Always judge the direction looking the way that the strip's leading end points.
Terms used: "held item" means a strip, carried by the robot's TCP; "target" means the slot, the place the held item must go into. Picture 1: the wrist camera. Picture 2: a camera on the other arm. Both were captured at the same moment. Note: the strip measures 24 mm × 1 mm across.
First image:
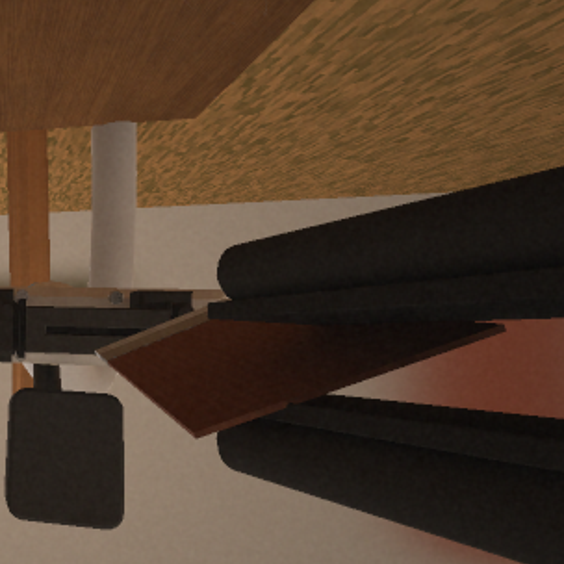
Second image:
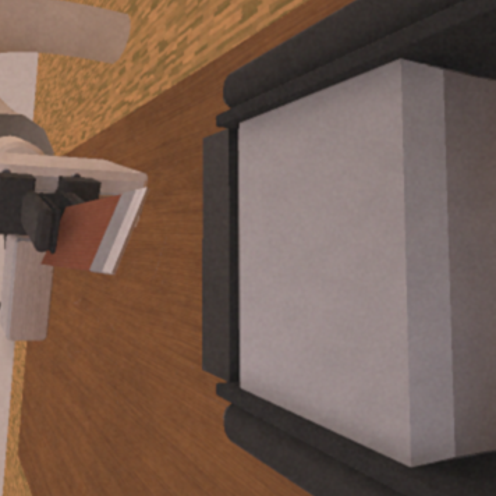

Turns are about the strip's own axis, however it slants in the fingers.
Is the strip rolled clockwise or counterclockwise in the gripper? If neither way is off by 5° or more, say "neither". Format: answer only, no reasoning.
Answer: Counterclockwise
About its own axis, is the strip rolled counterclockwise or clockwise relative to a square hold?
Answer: Counterclockwise
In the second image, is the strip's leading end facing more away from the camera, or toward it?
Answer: Toward
